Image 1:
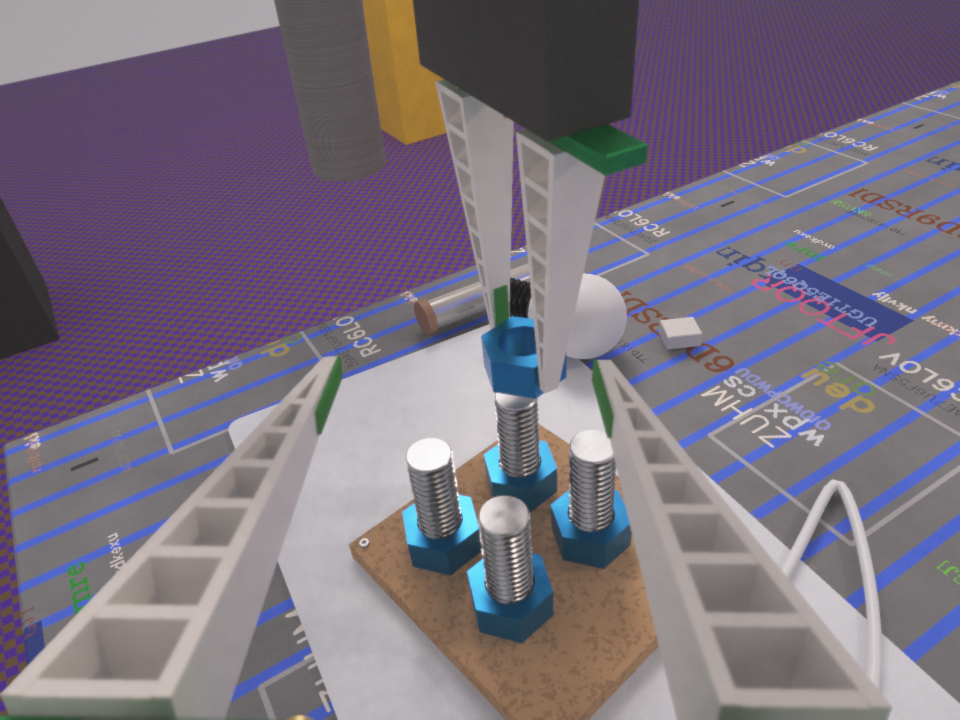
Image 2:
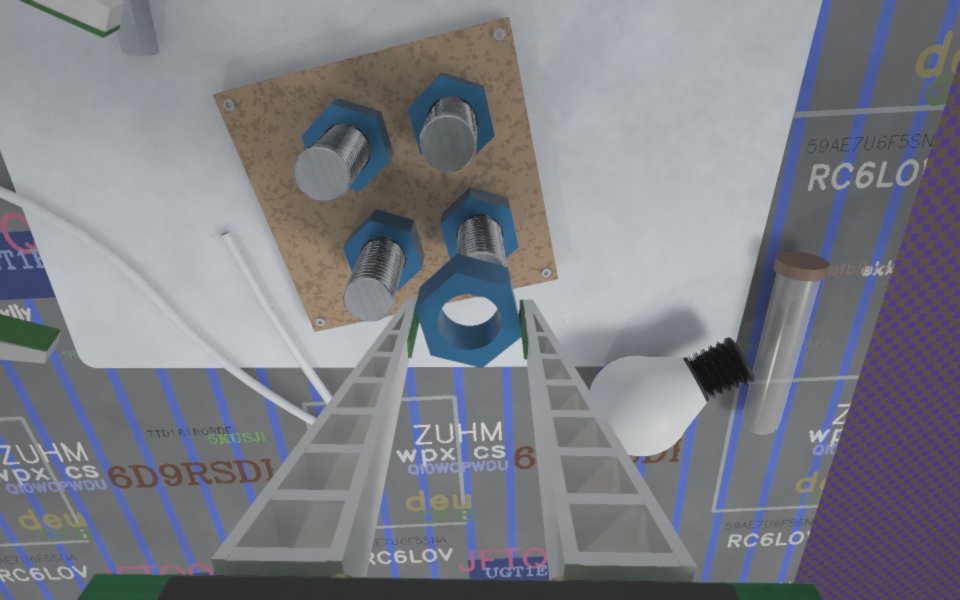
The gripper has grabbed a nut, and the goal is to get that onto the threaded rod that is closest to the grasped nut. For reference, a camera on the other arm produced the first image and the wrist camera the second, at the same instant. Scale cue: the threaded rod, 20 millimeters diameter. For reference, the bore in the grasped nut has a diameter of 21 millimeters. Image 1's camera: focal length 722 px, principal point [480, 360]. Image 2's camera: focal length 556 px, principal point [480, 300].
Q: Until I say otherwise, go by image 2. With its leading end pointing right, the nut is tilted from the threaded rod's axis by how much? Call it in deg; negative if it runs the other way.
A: 0
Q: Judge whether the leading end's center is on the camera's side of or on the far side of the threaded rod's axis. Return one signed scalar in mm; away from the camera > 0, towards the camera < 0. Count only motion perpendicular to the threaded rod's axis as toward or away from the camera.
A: 2.3
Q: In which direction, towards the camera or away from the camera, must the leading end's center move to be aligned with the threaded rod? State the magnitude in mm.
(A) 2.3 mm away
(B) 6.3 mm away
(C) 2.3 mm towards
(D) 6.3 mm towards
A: C
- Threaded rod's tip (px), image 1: [515, 395]
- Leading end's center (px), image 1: [524, 372]
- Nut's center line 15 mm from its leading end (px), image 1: [522, 344]
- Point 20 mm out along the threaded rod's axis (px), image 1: [513, 360]
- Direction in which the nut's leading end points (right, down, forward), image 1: [0.09, 0.78, 0.62]
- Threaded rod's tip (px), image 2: [481, 275]
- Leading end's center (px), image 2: [469, 299]
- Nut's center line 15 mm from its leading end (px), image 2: [469, 319]
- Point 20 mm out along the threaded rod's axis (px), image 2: [483, 299]
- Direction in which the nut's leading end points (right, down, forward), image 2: [-0.01, -0.44, 0.90]
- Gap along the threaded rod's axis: 15.5 mm
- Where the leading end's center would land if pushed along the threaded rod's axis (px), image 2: [469, 281]
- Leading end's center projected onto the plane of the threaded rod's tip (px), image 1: [525, 398]
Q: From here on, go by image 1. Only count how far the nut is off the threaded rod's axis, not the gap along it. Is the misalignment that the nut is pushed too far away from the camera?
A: No
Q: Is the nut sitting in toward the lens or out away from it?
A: in
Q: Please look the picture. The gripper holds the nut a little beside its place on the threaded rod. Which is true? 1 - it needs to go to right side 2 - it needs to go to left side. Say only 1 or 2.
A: 2
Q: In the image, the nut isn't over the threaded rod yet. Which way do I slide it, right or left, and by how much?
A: Left, 4.4 mm
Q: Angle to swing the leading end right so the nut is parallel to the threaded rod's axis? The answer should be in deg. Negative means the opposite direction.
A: 0
